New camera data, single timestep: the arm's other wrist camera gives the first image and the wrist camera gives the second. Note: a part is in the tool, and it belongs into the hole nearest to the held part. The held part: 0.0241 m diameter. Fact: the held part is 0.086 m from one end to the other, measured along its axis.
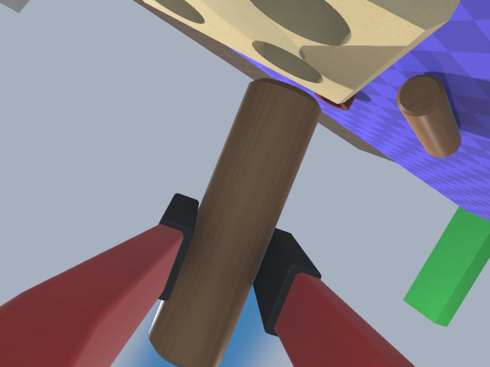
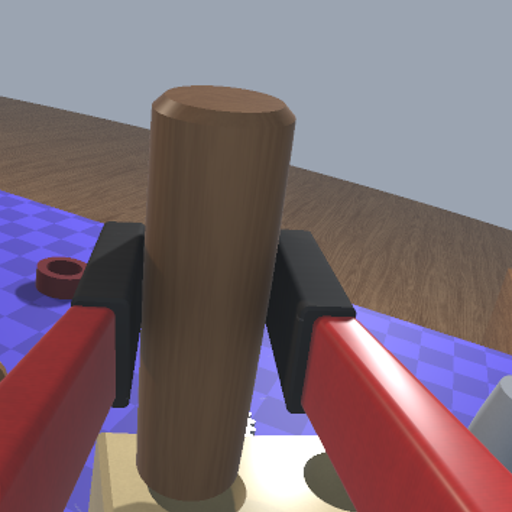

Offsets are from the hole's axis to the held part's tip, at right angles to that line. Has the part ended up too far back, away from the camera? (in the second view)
No
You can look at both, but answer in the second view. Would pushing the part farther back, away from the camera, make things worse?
No
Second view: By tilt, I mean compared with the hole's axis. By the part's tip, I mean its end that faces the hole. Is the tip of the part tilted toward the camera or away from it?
away
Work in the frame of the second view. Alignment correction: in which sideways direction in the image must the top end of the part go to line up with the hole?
Right
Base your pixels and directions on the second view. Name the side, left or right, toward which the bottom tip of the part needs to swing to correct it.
left
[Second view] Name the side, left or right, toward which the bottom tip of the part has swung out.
right
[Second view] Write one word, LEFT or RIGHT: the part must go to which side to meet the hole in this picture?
RIGHT
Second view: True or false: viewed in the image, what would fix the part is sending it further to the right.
True
